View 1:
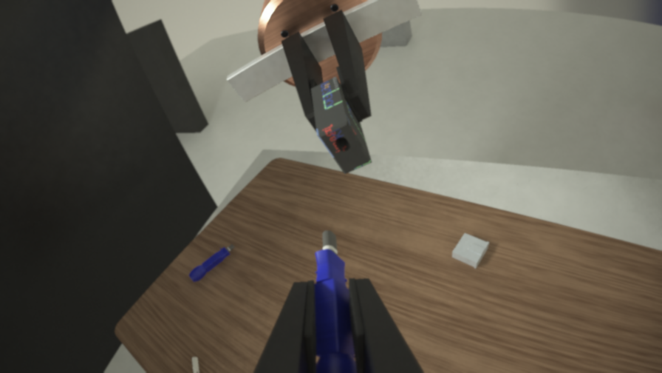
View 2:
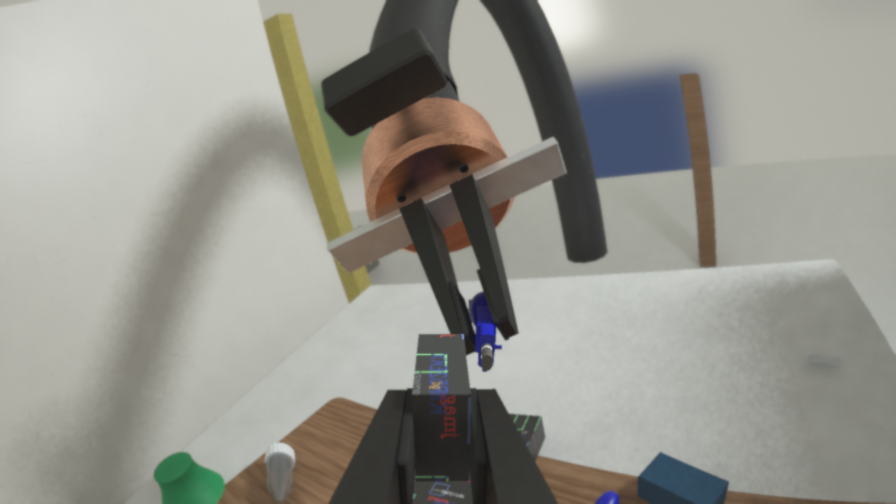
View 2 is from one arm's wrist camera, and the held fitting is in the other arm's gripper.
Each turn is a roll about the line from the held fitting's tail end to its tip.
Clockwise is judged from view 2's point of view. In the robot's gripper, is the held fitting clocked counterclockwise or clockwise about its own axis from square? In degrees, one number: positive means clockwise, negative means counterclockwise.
+26.9
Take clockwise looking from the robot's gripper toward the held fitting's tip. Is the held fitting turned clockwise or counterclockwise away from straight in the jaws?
Counterclockwise
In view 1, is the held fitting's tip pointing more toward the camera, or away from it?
Away
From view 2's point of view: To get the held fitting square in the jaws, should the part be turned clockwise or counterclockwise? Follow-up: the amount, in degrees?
Counterclockwise, 26.9°
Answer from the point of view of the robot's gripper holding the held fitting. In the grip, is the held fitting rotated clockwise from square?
No
